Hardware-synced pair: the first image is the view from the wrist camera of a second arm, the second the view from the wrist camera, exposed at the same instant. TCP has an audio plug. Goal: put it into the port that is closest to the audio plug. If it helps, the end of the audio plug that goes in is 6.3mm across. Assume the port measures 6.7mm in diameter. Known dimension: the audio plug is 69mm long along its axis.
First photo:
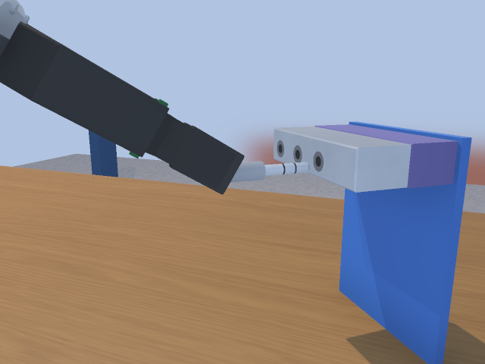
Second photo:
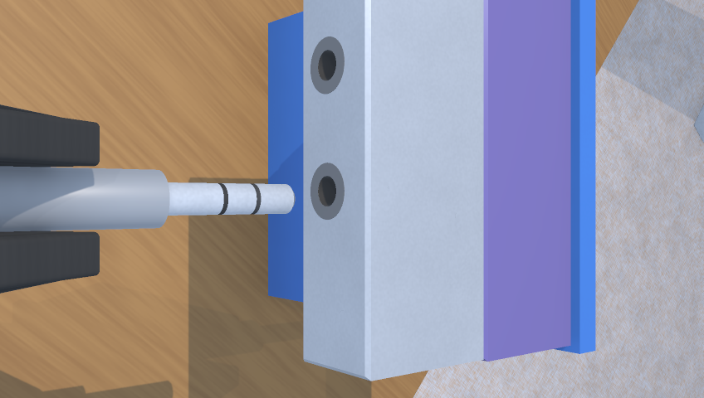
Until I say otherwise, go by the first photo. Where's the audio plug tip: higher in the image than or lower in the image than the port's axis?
lower
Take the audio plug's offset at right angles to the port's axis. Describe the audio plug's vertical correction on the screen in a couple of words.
Move it up
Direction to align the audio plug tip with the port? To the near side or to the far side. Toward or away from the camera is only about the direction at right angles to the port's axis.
far side
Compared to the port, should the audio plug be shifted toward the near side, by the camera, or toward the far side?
Toward the far side, 1.1 mm.
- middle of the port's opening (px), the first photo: (318, 161)
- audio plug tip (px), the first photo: (307, 167)
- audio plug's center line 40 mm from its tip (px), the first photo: (245, 171)
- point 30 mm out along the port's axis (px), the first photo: (273, 164)
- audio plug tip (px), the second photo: (289, 199)
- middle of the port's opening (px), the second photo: (327, 191)
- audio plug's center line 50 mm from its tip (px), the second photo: (48, 199)
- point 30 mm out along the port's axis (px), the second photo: (202, 190)
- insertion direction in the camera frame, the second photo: [0.79, 0.00, 0.62]
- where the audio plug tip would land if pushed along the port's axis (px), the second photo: (319, 199)
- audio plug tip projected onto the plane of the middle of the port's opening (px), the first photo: (319, 166)
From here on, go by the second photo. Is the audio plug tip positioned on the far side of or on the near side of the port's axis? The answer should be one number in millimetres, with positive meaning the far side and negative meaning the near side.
2.7
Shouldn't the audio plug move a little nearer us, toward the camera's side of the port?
Yes
